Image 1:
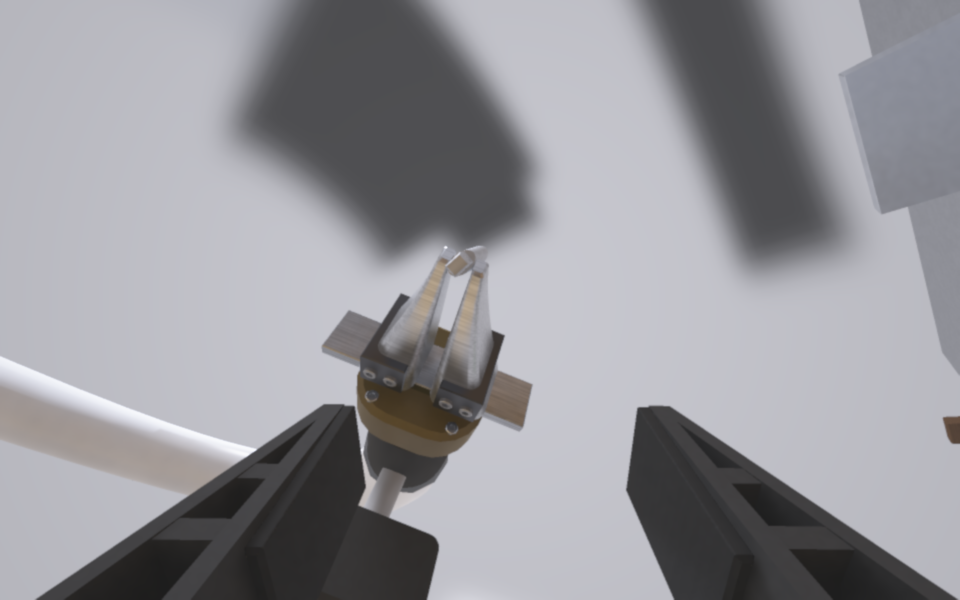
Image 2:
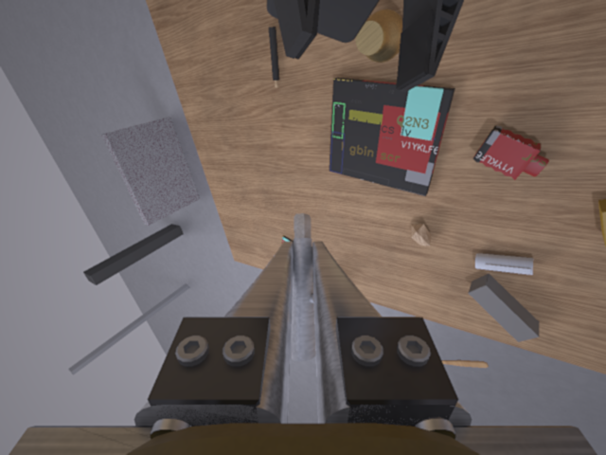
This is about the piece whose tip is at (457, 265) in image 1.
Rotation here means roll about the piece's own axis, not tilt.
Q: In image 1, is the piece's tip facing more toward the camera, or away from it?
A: toward
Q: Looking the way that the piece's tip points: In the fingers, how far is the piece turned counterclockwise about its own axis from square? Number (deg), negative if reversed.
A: +27
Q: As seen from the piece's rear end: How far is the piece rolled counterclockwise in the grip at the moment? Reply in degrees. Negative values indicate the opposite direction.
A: +27
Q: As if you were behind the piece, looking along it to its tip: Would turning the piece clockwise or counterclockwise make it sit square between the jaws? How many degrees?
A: clockwise, 27°
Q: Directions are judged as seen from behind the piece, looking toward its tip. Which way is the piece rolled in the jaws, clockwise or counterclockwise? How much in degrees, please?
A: counterclockwise, 27°
